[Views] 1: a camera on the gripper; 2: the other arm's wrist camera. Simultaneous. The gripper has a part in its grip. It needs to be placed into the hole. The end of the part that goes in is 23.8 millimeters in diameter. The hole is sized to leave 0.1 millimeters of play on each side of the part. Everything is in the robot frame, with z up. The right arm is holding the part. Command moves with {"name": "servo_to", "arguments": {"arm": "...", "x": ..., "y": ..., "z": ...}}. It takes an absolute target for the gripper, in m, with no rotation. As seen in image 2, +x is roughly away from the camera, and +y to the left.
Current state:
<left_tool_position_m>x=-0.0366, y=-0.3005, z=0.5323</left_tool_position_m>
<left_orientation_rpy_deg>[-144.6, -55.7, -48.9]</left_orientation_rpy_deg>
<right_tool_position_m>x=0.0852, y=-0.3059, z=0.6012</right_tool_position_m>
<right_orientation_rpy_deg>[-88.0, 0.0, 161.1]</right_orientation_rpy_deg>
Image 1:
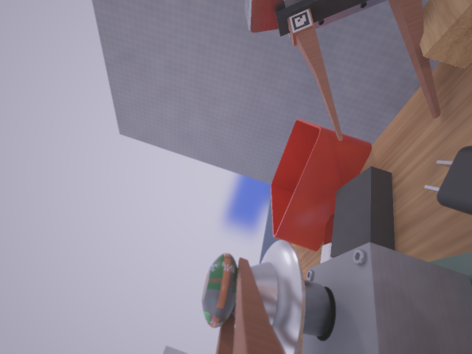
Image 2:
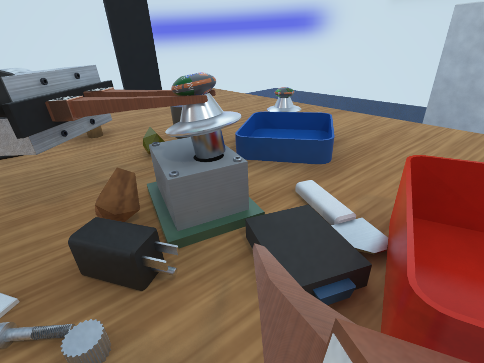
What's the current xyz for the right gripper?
x=0.0852, y=-0.3059, z=0.6012
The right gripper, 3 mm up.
{"name": "servo_to", "arguments": {"arm": "right", "x": 0.0852, "y": -0.3059, "z": 0.6042}}
